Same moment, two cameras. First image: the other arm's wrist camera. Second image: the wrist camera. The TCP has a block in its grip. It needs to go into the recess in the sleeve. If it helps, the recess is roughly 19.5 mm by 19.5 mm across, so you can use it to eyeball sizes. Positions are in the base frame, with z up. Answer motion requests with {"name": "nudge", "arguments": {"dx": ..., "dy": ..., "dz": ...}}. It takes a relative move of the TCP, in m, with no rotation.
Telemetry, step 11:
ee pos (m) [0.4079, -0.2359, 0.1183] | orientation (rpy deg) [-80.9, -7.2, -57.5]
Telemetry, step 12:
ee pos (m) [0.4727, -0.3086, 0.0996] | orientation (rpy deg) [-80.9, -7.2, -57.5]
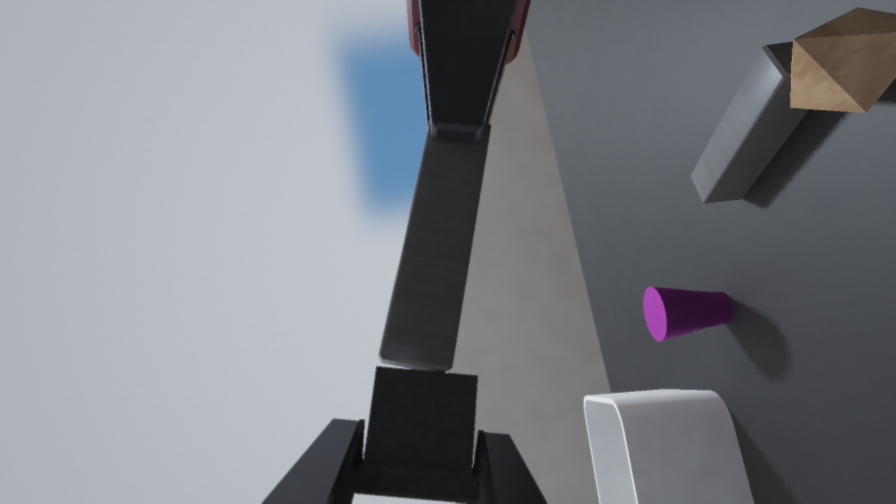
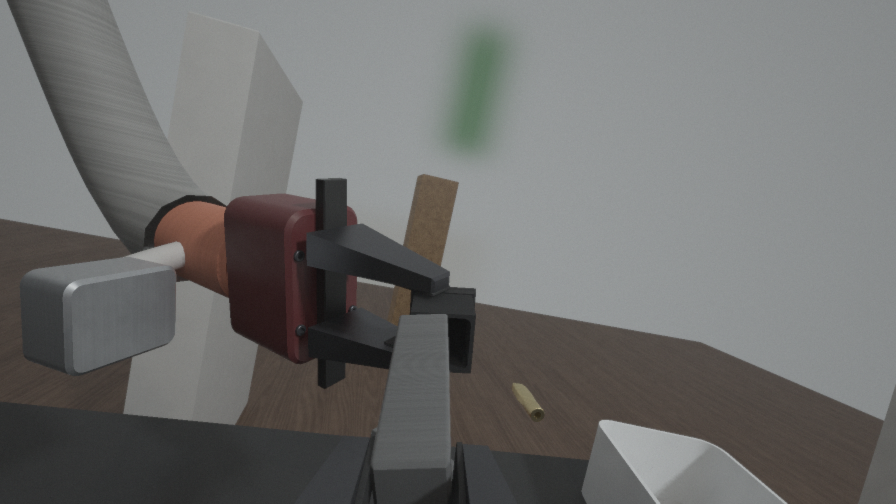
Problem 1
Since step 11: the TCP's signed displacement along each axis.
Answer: [0.0648, -0.0727, -0.0187]
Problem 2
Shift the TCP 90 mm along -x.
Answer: {"name": "nudge", "arguments": {"dx": -0.0900, "dy": 0.0000, "dz": 0.0000}}
